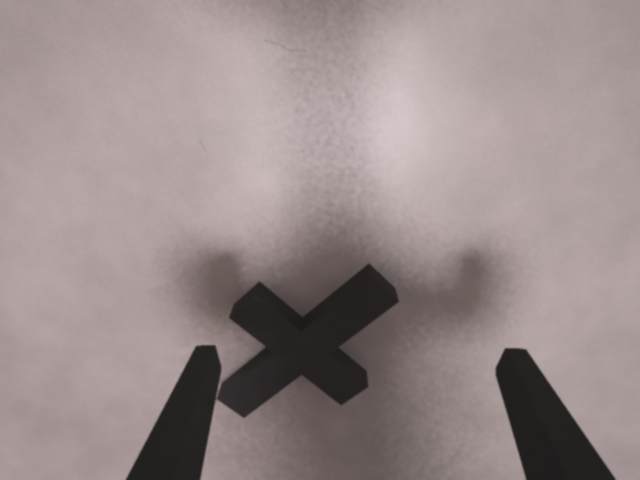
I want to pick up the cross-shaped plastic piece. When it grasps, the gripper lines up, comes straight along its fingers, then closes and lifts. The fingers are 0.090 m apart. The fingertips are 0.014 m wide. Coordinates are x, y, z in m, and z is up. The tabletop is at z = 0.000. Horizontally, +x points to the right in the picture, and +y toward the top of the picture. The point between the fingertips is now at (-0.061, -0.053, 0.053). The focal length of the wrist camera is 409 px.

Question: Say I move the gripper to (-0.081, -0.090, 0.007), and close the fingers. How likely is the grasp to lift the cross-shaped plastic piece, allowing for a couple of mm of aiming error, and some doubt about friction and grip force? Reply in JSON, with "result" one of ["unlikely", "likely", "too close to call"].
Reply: {"result": "too close to call"}

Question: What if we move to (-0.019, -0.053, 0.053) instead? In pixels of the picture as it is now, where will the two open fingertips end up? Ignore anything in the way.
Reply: (351, 359) and (638, 362)
